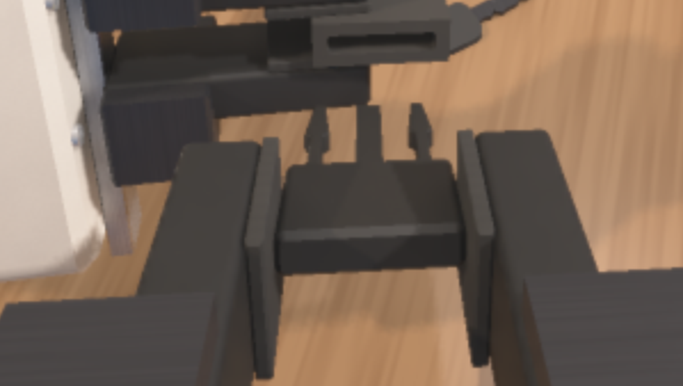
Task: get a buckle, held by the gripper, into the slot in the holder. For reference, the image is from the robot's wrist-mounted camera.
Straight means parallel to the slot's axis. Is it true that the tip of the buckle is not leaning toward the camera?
Yes
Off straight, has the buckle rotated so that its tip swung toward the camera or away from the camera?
Away from the camera
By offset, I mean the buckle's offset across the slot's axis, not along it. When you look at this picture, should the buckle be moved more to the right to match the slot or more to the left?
right
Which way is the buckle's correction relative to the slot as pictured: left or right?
Right
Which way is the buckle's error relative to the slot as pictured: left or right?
Left
